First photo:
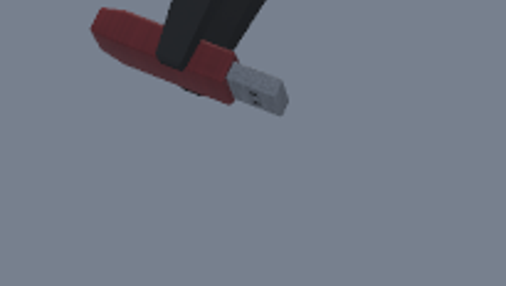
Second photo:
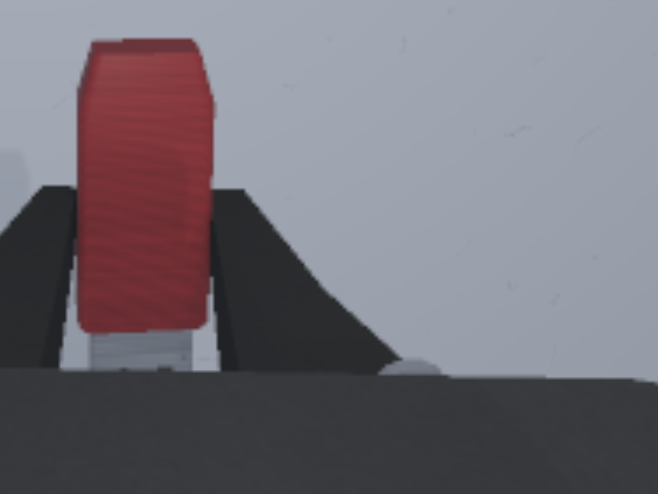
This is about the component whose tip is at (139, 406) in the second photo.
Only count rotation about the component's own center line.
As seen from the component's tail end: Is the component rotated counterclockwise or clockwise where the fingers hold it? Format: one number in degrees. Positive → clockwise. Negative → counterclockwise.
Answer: -6.8

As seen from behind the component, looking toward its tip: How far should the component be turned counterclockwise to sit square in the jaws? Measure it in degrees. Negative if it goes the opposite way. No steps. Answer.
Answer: -6.8

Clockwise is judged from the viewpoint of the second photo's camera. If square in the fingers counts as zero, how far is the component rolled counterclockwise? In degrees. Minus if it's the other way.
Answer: 6.8

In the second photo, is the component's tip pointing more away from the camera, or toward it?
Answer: Away
